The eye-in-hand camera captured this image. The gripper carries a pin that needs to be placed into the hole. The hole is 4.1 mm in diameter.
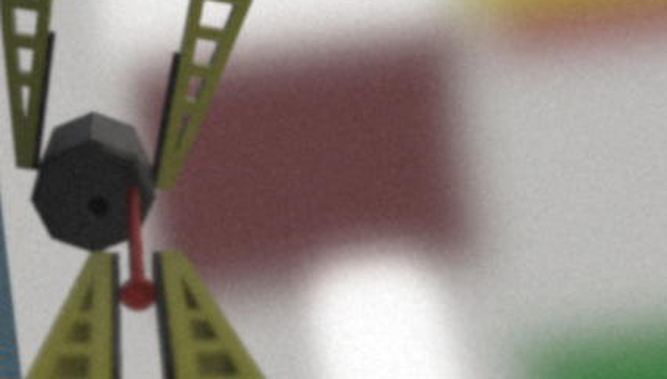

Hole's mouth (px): (97, 207)
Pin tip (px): (131, 185)
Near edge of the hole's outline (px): (96, 198)
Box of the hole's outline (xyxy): [86, 198, 107, 217]
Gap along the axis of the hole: 0.1 mm
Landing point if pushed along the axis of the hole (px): (131, 184)
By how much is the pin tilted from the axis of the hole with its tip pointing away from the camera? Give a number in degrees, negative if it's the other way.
0
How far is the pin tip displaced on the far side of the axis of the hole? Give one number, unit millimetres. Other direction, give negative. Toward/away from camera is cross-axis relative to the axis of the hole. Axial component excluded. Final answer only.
-4.9
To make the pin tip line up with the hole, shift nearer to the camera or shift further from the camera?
Further
